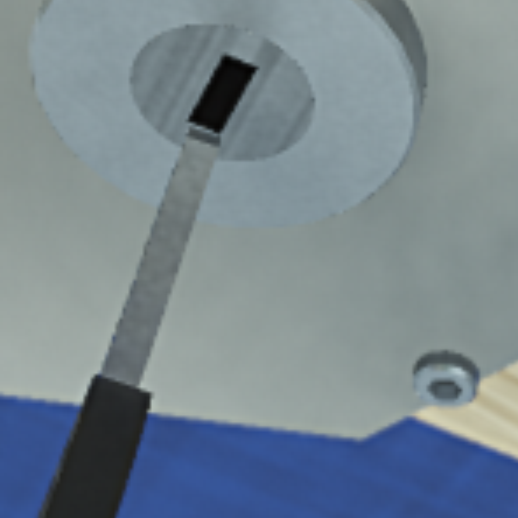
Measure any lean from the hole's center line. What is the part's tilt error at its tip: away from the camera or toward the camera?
The tip is off by 2.0° toward the camera.

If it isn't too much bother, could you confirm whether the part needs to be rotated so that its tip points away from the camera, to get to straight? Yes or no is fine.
Yes

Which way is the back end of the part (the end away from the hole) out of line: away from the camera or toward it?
Away from the camera

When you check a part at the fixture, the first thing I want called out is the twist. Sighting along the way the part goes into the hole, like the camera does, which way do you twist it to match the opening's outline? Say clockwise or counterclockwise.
clockwise
